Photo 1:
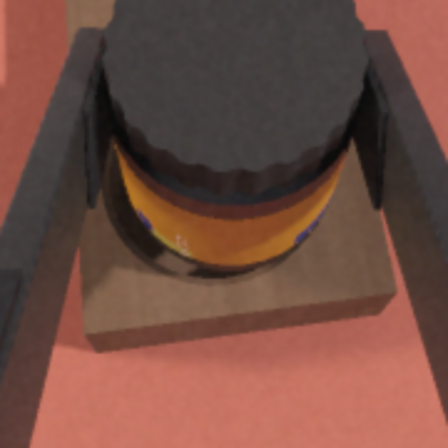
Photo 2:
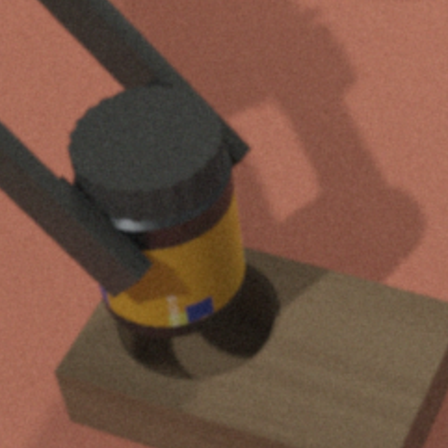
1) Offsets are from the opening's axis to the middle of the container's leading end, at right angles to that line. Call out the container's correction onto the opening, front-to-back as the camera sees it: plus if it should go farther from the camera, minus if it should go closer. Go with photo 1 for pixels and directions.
+4.7 mm

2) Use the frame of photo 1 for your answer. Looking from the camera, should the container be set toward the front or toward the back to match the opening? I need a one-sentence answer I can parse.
It should be set toward the back.

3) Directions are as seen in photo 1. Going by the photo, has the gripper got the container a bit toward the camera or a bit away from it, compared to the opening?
A bit toward the camera, 4.7 mm.

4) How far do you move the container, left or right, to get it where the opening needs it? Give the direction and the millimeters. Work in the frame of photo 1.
3.9 mm left

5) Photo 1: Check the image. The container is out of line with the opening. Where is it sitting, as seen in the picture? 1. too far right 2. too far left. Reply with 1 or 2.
1
